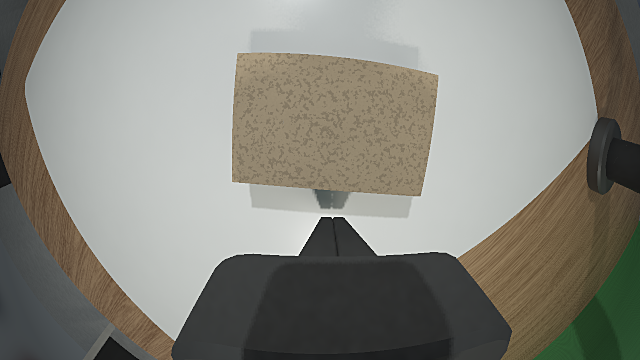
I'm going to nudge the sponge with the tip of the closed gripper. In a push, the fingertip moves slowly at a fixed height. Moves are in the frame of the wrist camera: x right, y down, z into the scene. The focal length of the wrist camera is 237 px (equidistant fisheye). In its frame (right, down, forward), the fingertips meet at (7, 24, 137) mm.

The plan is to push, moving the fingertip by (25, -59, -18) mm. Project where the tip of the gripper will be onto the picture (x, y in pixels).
(381, 114)

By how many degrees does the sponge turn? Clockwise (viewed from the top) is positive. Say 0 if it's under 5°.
-33

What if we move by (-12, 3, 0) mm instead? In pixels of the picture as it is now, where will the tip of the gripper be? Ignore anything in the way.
(311, 226)
